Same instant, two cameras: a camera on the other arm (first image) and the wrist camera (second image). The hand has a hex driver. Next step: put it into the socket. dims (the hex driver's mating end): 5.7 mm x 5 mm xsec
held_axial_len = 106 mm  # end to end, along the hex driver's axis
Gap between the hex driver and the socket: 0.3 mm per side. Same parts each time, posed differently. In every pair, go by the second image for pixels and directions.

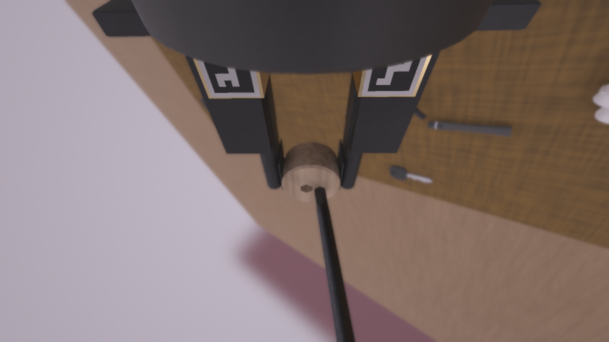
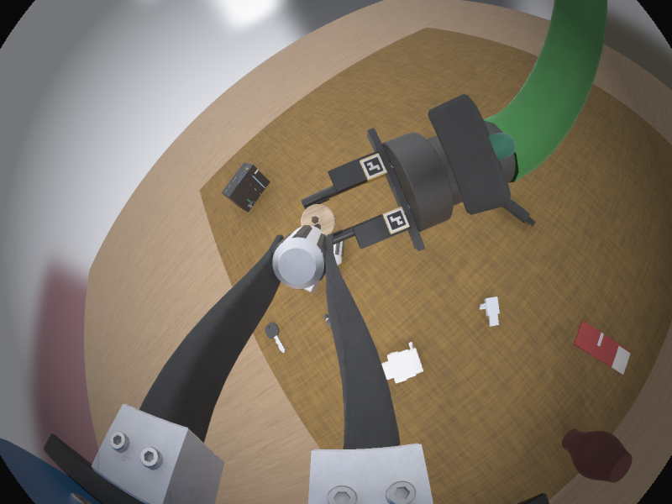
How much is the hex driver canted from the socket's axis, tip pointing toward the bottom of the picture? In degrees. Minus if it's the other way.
-6.5
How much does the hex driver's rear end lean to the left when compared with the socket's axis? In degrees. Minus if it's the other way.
-1.4
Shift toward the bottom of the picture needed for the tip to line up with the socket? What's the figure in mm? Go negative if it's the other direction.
-5.8

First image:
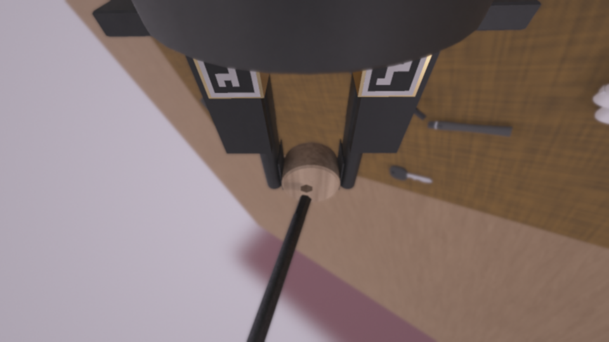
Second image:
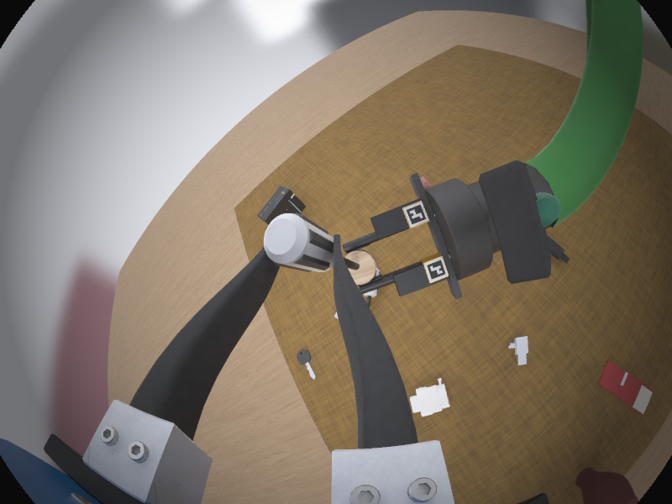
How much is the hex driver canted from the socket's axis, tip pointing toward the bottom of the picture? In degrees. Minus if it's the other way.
13.0
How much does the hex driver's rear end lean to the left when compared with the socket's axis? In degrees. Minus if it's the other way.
11.4
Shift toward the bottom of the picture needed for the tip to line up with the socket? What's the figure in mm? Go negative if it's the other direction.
0.2

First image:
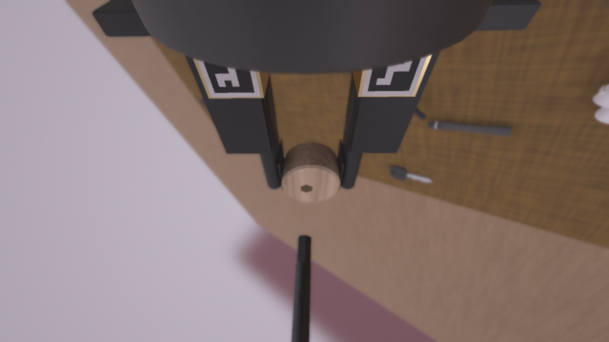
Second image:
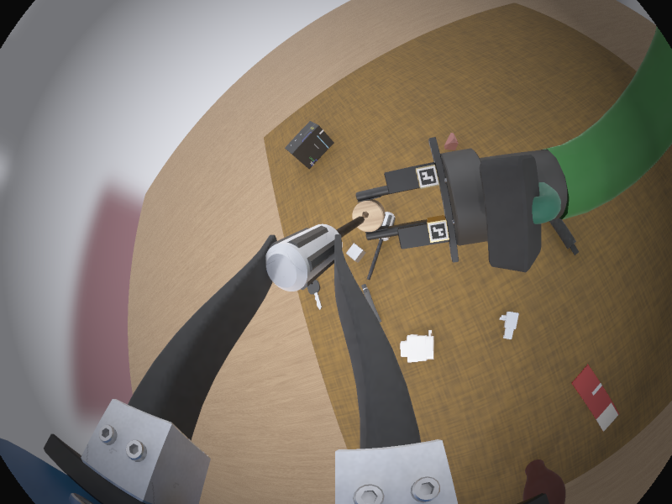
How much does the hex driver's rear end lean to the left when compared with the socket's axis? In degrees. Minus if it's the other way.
6.3
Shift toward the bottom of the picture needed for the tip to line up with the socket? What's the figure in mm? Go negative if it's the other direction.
0.7
